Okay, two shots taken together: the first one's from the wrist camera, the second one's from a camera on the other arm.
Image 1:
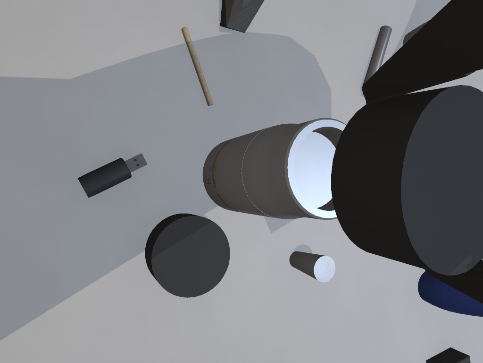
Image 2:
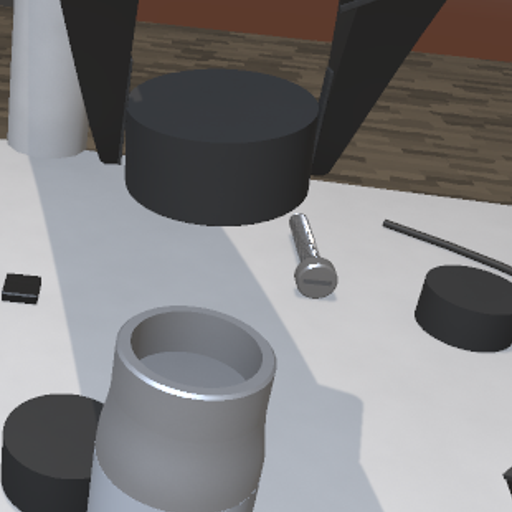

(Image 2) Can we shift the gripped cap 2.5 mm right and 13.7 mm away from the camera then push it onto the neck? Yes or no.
No. That move goes the wrong way. Tilt the gripped cap's rear end 5 degrees right and 4 degrees away from the camera, pivoting on its leading end. Shift the gripped cap 2.5 mm right and 13.7 mm towards the camera. Then guide it straight on.
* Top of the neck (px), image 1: (329, 168)
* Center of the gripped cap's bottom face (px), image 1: (389, 177)
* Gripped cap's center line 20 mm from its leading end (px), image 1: (448, 180)
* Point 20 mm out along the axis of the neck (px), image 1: (360, 166)
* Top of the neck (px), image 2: (196, 347)
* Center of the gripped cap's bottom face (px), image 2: (215, 181)
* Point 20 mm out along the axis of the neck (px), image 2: (206, 289)
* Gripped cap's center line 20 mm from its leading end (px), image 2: (219, 116)
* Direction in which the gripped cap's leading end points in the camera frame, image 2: [0.04, 0.85, 0.53]
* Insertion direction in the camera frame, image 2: [-0.06, 0.87, 0.48]
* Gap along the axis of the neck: 47.7 mm
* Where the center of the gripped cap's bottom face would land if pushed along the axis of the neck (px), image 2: (192, 321)
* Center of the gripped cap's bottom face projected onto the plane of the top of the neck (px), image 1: (306, 179)
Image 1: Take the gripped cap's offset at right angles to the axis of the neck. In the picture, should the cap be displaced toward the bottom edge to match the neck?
No
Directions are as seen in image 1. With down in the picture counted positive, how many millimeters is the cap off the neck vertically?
4.3 mm
